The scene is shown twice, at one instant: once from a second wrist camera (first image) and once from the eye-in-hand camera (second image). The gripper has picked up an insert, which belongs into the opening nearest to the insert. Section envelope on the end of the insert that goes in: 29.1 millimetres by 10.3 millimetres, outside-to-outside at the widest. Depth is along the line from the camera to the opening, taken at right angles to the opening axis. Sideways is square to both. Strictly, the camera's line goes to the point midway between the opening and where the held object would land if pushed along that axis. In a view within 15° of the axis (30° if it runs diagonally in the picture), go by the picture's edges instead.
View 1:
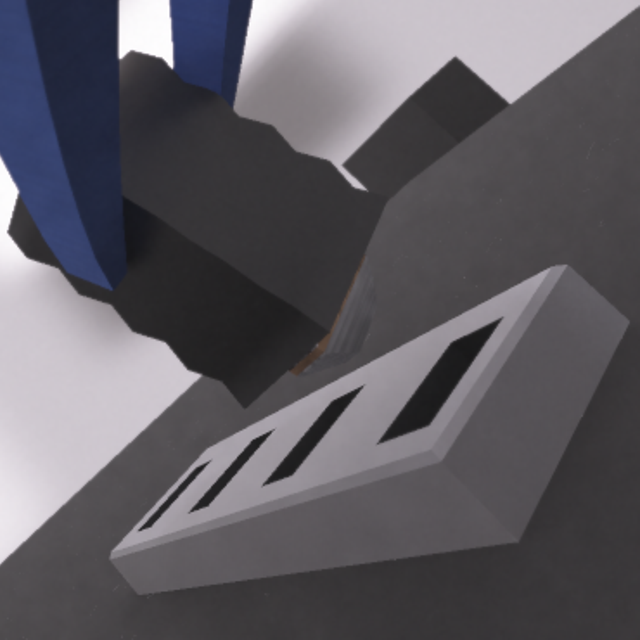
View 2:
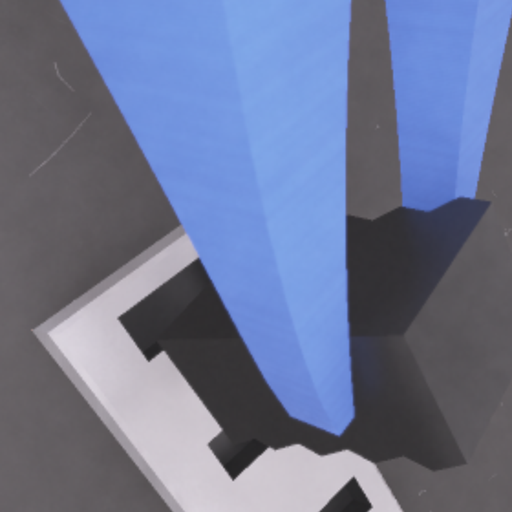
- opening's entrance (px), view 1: (441, 379)
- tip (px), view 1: (362, 333)
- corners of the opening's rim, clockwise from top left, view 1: (451, 342), (504, 316), (429, 425), (375, 445)
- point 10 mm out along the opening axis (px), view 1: (401, 338)
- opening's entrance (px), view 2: (181, 303)
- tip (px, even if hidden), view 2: (217, 336)
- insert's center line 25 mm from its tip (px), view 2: (290, 334)
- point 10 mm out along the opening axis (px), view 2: (198, 303)
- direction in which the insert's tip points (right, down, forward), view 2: [-0.74, -0.03, 0.67]
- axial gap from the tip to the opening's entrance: 0.0140 m
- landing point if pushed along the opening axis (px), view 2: (193, 333)
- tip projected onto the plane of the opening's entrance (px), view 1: (414, 386)
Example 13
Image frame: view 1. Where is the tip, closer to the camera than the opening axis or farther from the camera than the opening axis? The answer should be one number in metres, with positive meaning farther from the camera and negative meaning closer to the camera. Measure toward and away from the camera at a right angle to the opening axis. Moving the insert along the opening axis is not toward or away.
0.0075
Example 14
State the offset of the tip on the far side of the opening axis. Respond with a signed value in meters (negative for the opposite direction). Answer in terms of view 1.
0.0075
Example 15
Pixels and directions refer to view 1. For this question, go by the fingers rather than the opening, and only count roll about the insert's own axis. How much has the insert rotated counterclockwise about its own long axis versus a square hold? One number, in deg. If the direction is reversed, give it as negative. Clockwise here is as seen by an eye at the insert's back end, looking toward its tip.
4.2
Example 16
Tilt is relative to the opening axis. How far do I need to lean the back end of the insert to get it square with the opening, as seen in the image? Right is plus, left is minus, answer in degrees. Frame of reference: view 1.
12.6°
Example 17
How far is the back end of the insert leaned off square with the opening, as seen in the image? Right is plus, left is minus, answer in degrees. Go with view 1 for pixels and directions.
-12.6°
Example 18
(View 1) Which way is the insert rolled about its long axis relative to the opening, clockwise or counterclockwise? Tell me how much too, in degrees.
4.2° counterclockwise
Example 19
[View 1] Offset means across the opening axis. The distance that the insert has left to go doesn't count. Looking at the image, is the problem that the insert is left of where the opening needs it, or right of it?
It's left of it.
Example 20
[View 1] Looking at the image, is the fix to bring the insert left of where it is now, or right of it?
The fix is to bring it right.
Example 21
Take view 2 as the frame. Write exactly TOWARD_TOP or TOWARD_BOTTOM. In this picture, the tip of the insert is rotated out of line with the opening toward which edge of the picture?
TOWARD_BOTTOM
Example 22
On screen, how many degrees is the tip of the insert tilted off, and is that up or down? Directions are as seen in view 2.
3.8°, down
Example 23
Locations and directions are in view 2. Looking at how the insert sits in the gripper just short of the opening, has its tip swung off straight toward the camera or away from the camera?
Its tip has swung 13.1° toward the camera.
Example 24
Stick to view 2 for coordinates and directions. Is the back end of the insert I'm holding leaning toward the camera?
No.
